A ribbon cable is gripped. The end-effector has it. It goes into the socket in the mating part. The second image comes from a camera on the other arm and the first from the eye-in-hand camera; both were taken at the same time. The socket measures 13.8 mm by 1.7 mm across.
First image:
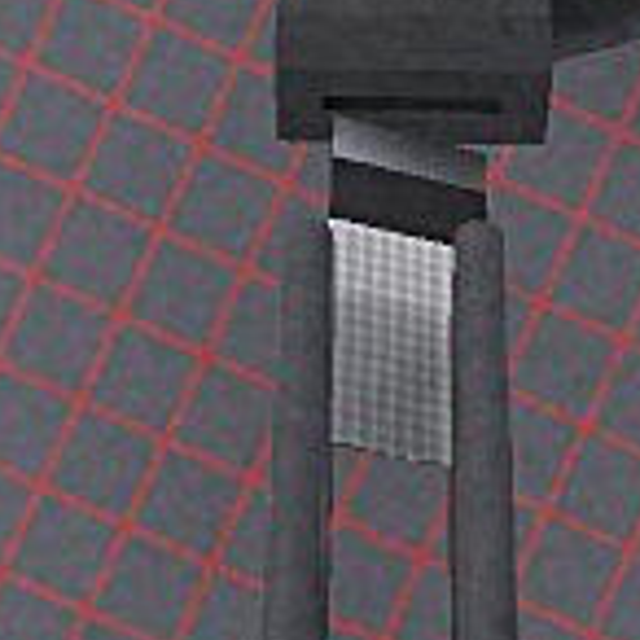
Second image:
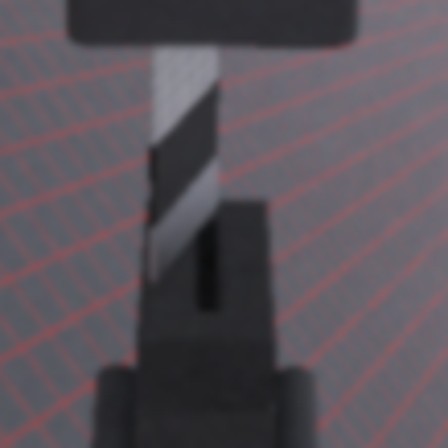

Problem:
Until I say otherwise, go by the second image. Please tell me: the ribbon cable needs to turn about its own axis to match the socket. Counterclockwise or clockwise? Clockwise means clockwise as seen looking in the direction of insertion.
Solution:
Counterclockwise
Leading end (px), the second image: (185, 240)
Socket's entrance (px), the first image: (412, 107)
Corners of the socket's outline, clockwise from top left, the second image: (195, 218), (218, 218), (219, 310), (194, 309)
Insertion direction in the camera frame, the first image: [0.02, -0.74, 0.67]
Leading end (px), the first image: (410, 136)
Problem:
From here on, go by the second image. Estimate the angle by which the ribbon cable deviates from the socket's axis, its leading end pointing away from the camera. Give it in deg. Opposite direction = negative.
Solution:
0.0
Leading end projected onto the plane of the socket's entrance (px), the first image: (410, 120)
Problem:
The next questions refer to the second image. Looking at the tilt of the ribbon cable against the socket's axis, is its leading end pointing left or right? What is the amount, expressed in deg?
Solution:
0.0 deg
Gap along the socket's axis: 2 mm
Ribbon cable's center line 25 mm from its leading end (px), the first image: (408, 408)
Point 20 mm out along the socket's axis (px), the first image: (411, 317)
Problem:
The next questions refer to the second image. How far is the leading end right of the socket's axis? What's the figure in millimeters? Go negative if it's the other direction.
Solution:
-2
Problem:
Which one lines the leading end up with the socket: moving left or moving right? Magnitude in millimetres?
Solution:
Right, 2 mm
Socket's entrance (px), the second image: (206, 262)
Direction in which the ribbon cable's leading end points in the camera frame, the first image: [0.02, -0.74, 0.67]
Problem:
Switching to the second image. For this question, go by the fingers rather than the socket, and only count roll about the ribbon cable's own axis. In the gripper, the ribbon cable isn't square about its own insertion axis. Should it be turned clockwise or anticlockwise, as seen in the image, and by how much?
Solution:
anticlockwise, 19.8°
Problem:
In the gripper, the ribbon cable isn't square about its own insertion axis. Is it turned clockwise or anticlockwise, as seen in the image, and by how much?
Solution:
clockwise, 19.8°
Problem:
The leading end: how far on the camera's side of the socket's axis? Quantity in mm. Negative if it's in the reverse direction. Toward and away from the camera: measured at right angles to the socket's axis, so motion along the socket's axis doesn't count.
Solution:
0
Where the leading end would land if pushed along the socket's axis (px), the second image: (185, 261)
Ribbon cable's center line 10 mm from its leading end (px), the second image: (185, 109)
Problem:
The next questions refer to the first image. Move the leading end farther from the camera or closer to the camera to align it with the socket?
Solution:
Closer
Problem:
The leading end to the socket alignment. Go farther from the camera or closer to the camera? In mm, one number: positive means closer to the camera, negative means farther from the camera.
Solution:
2
